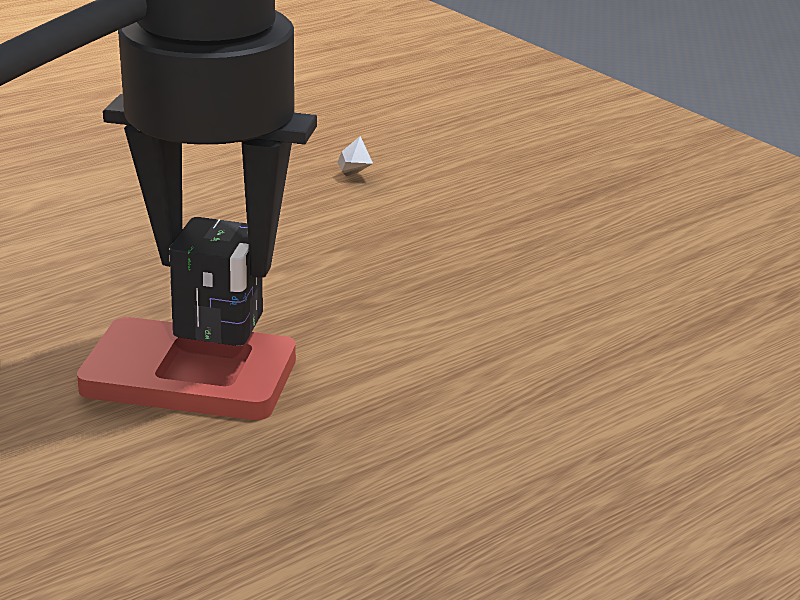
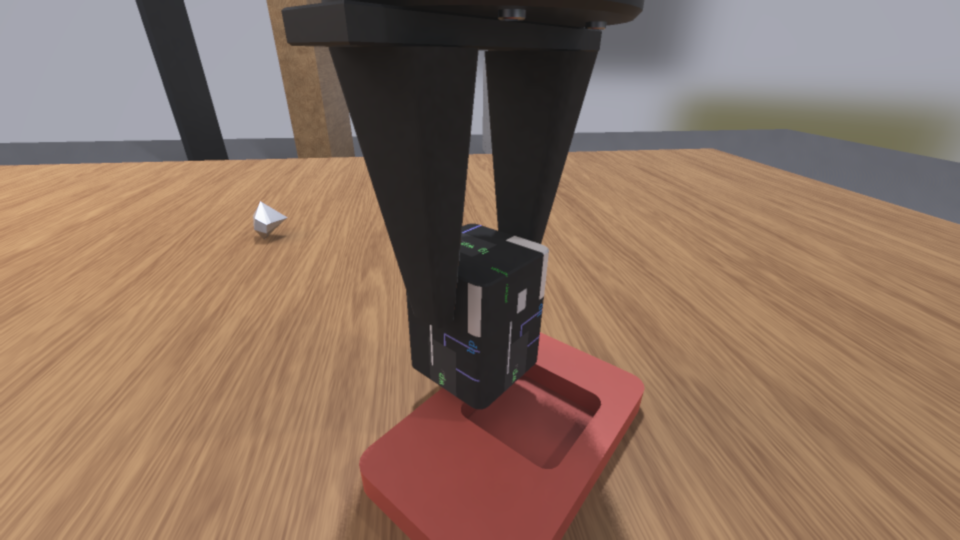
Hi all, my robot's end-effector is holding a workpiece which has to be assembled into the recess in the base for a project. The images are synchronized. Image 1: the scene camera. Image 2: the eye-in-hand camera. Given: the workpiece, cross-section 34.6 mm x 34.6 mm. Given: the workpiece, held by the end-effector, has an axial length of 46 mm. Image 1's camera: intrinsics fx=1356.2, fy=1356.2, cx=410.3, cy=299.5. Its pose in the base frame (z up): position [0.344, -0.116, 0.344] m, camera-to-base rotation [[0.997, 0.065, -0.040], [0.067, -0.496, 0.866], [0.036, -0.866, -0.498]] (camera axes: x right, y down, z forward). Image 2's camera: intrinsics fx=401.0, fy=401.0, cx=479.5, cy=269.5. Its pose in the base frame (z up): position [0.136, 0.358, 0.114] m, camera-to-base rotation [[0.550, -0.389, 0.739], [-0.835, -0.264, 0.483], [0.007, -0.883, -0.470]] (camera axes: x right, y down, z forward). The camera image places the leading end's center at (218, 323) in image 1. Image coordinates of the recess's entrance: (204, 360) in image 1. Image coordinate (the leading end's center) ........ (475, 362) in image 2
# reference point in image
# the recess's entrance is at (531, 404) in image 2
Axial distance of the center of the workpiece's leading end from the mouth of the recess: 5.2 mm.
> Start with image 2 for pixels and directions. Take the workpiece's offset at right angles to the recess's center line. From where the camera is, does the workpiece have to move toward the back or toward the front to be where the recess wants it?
front
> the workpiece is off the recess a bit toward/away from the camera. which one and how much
away, 13.5 mm
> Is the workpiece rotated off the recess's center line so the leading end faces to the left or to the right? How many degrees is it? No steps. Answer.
1° left
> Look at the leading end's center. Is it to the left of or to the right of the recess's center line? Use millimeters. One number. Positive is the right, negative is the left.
-20.5
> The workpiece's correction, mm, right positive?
20.5 mm
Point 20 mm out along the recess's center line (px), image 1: (202, 322)
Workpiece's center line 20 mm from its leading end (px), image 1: (217, 286)
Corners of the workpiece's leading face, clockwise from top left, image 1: (195, 301), (263, 310), (242, 346), (172, 336)
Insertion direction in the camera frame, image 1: [-0.04, 0.87, 0.50]
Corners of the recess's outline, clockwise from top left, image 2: (454, 410), (517, 354), (605, 399), (551, 475)
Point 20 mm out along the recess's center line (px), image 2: (536, 358)
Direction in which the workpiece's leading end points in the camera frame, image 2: [-0.02, 0.89, 0.46]
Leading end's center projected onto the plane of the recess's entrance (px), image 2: (475, 373)
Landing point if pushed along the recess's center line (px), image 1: (218, 332)
